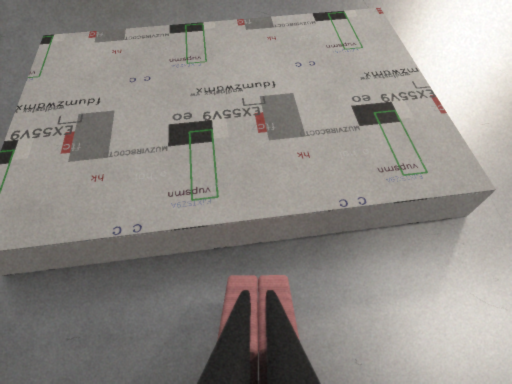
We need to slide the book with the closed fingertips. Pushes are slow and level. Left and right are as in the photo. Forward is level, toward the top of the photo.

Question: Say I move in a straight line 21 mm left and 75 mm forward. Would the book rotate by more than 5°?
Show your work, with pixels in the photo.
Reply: The push goes from [257, 295] to [213, 135].
In the photo, it goes mostly up.
The center of mass is at [229, 114]. Projected to the push's height, it's at [228, 107].
The push's line passes left of the center of mass.
Pushing up, left of the center of mass, turns it clockwise.
Answer: Yes.
